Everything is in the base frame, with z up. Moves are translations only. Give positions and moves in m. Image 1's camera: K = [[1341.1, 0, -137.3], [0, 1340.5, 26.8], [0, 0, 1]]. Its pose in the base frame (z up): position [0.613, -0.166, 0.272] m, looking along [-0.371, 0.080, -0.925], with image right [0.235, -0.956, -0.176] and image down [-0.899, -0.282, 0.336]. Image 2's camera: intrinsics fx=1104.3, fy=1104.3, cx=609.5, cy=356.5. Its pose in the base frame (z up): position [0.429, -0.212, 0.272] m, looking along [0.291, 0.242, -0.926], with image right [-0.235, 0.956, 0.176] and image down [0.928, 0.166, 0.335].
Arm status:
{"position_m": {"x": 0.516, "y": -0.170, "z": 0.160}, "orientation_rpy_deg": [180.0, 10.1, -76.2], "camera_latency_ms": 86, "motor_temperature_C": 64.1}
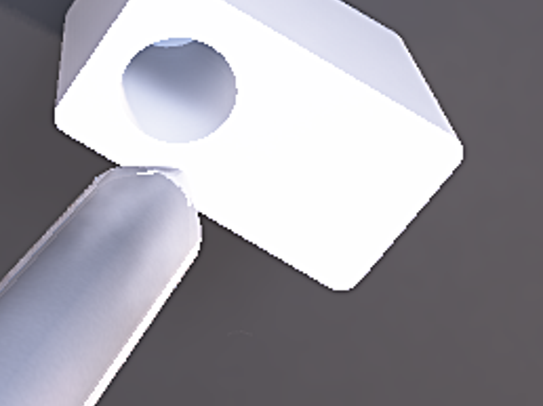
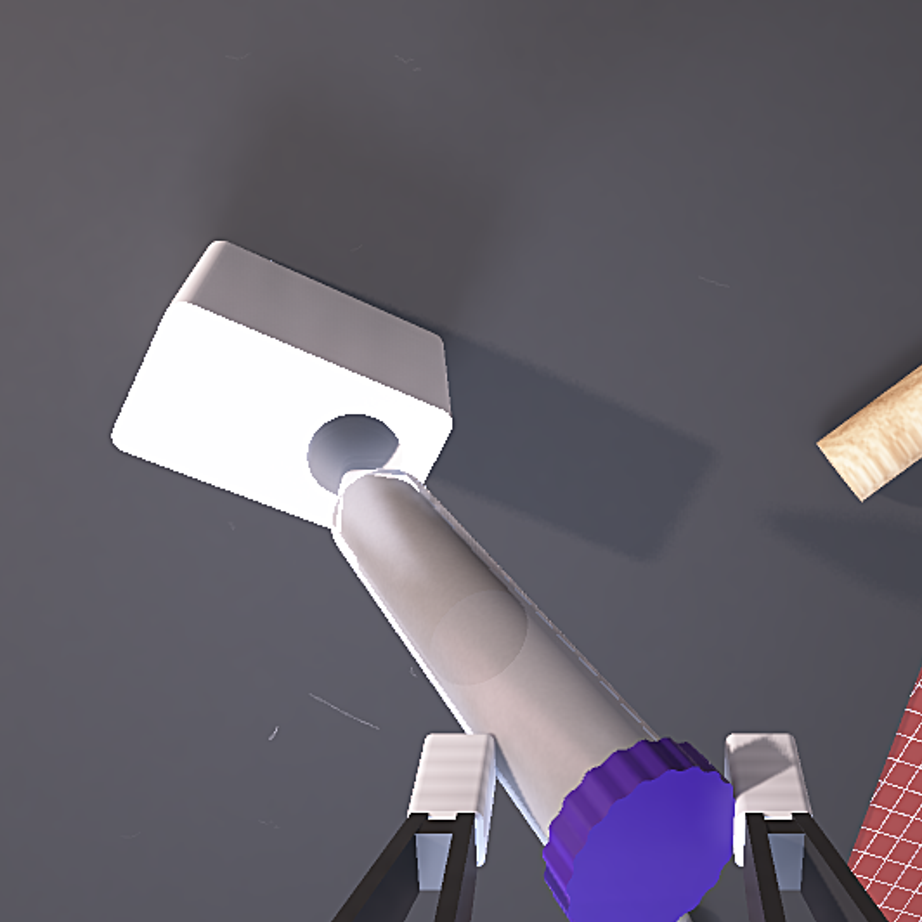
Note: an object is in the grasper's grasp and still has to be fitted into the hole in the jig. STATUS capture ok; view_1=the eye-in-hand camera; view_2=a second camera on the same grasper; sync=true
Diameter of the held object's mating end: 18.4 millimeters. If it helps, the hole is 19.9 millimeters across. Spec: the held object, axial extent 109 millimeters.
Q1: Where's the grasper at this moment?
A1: {"x": 0.516, "y": -0.170, "z": 0.160}
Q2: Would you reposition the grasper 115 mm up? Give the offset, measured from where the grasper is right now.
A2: {"x": 0.000, "y": 0.000, "z": 0.115}
